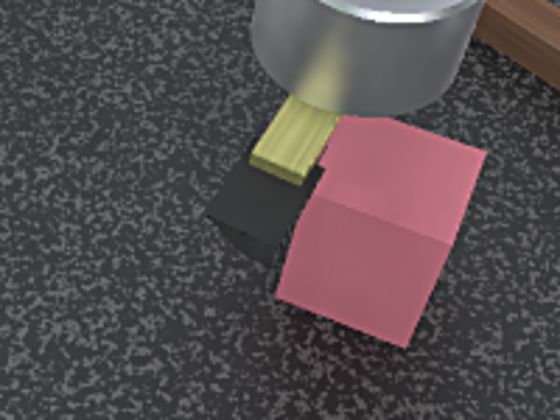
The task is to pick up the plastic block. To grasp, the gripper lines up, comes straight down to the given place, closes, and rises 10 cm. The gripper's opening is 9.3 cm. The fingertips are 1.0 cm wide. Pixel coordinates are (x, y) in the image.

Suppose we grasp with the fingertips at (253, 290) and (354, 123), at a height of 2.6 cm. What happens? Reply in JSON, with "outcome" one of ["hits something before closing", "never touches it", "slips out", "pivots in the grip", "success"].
{"outcome": "success"}
